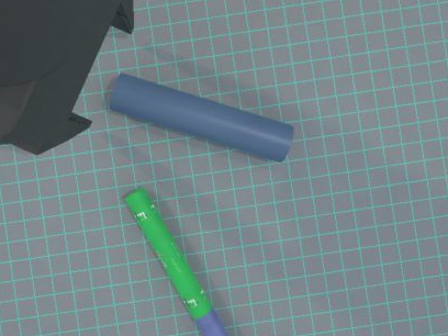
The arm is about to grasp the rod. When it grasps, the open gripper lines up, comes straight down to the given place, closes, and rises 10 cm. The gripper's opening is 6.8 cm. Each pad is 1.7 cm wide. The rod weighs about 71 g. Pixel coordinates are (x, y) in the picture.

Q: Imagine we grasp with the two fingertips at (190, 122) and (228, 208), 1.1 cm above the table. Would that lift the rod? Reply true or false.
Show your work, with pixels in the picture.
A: Way in: a finger hits the rod at (202, 116).
Answer: false
